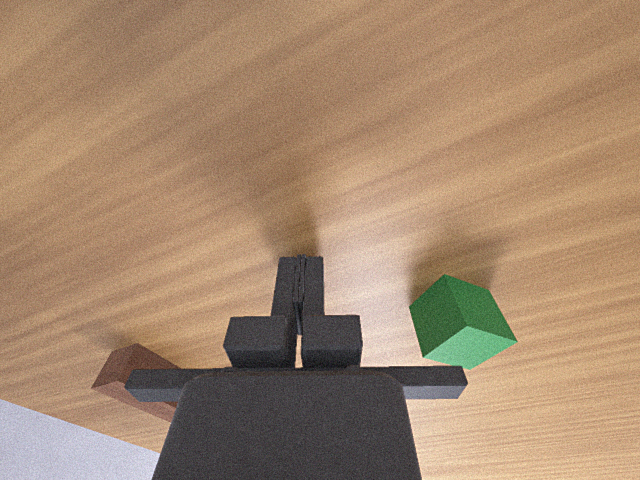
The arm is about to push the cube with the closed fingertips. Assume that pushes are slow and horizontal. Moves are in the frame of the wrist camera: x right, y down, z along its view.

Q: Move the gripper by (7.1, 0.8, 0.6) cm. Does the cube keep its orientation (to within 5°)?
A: No.
